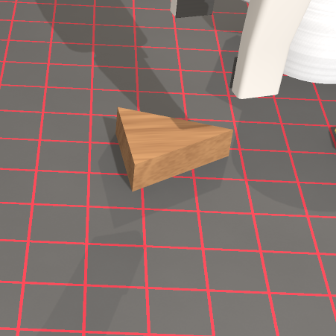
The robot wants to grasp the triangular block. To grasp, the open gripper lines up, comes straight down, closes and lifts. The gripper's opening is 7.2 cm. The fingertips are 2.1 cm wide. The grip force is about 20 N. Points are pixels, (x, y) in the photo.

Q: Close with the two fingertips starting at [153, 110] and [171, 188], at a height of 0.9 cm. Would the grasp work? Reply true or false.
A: true
